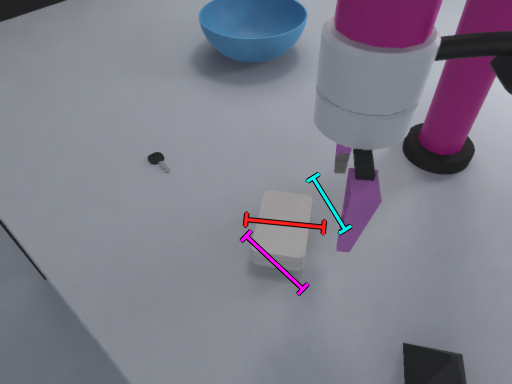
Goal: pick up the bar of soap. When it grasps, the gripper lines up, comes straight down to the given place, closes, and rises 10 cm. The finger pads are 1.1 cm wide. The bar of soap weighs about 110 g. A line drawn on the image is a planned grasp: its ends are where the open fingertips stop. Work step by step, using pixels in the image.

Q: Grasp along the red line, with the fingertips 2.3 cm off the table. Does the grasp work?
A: Open fingertips: (246, 219) and (323, 227)
Way in: clear.
The fingers overlap it by 0.3 cm from their tips.
Width at the pads: 5.7 cm
Once gripped, the pads press on it head-on.
Weight: about 110 g
Center of mass: (282, 228), 0.0 cm horizontally from the middle of where it's gripped
The pads can hold that.
Answer: Yes
